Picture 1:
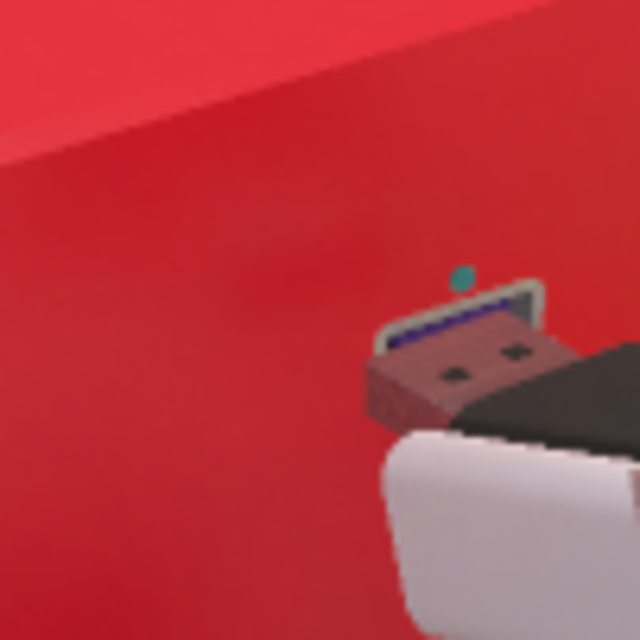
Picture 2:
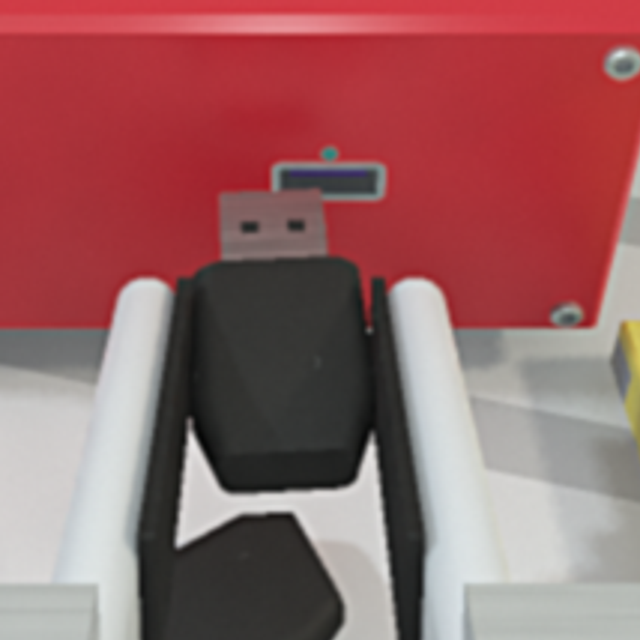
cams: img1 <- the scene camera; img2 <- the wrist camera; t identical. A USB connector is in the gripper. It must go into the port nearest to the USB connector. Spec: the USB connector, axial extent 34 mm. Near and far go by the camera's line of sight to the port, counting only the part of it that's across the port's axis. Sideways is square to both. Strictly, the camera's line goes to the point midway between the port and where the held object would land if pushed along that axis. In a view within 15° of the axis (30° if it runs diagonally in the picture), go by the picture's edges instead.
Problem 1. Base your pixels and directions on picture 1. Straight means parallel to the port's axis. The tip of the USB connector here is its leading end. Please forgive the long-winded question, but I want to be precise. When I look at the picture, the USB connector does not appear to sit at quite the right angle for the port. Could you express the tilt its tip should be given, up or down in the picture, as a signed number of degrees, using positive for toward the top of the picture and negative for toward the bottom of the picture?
+4°
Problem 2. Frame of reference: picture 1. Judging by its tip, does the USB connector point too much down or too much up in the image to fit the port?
down
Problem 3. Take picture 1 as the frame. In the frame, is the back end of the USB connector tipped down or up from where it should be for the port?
up
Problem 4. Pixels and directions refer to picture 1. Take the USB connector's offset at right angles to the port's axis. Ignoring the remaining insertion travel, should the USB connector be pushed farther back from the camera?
Yes.
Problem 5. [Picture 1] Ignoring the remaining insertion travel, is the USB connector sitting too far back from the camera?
No.
